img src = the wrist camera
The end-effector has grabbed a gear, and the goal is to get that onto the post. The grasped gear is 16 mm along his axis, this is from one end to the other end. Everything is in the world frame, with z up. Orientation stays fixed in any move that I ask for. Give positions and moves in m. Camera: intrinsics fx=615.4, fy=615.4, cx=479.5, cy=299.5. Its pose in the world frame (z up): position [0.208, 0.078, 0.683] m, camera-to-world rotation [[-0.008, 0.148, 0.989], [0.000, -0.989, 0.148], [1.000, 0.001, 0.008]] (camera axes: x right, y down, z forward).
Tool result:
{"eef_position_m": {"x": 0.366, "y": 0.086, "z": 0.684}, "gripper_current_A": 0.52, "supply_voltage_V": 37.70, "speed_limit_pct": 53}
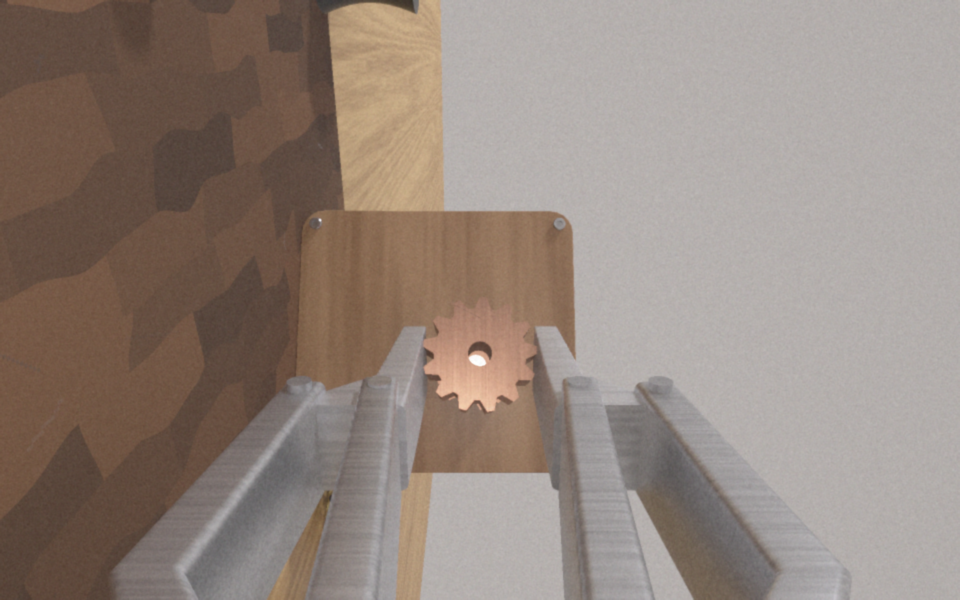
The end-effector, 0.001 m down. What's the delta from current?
{"x": 0.000, "y": 0.000, "z": -0.001}
